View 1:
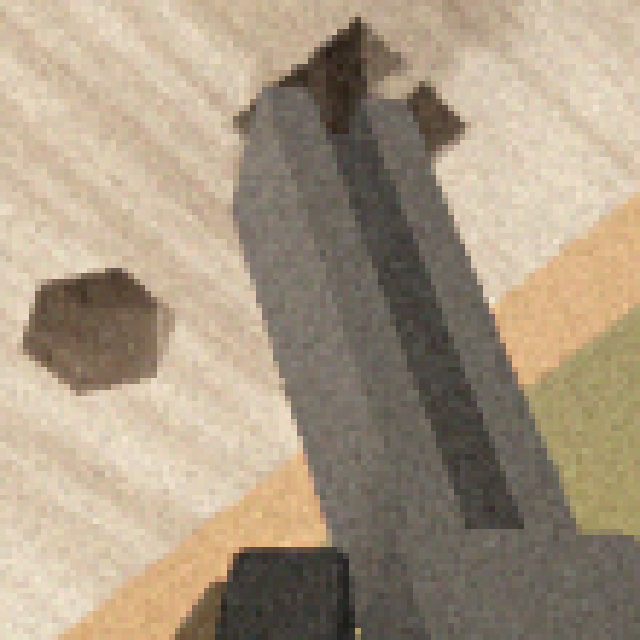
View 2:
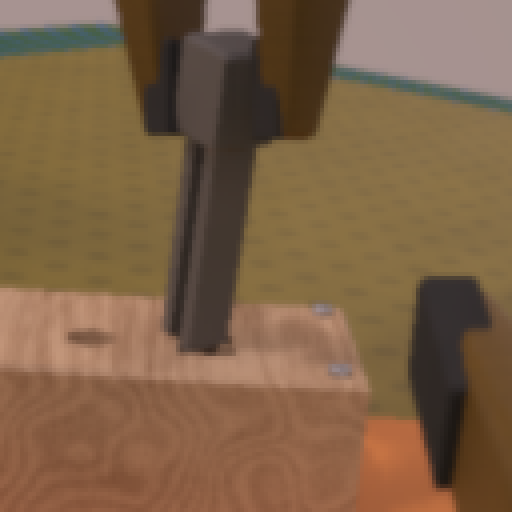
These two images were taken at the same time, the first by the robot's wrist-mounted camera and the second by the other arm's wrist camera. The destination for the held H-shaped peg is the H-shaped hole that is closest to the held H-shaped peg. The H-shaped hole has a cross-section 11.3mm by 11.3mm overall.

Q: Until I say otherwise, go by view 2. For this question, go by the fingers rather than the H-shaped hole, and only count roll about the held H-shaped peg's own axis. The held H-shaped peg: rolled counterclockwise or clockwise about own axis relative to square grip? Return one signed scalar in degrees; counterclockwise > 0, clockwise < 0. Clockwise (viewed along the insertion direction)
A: -19
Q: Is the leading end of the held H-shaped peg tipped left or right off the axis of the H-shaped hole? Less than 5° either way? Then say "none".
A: none
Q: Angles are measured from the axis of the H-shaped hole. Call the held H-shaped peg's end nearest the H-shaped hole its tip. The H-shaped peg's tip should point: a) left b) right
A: b
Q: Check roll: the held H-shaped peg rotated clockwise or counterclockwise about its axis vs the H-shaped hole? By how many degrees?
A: 34° counterclockwise
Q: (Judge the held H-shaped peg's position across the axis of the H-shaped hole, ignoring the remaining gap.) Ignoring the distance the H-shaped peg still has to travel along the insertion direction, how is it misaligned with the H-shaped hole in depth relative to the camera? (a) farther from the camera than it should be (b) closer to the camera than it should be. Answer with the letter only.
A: a
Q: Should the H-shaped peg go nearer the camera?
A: Yes
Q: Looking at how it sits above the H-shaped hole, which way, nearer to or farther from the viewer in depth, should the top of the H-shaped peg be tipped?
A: Away from the viewer
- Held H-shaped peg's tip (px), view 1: x=316, y=151
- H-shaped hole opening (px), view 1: x=350, y=127
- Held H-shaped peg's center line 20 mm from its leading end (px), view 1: x=381, y=337
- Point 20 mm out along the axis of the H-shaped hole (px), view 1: x=371, y=293
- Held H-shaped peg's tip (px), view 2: x=194, y=337
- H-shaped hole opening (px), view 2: x=205, y=344
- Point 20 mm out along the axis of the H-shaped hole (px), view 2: x=212, y=251
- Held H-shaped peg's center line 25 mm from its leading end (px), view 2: x=209, y=228
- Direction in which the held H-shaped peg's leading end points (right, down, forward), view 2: [-0.10, 0.91, 0.40]
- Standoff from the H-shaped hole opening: 1 mm
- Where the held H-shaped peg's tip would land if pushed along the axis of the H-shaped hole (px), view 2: x=193, y=342
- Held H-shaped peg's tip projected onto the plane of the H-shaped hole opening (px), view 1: x=315, y=142
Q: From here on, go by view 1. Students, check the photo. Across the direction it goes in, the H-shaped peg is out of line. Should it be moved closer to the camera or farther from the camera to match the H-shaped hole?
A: Closer
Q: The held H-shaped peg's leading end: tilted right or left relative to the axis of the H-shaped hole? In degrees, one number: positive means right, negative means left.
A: -8
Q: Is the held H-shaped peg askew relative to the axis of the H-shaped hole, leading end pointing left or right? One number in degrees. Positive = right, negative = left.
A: -8
